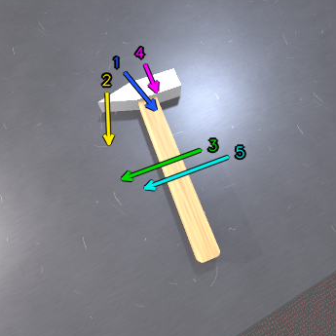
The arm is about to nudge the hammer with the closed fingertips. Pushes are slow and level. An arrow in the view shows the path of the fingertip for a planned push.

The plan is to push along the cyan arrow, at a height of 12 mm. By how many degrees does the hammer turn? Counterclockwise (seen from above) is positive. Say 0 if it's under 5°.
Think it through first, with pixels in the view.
The push goes from [227, 157] to [145, 187].
In the view, it goes mostly left.
The center of mass is at [149, 100].
The push's line passes below the center of mass.
Pushing left, below the center of mass, turns it clockwise.
Answer: -25
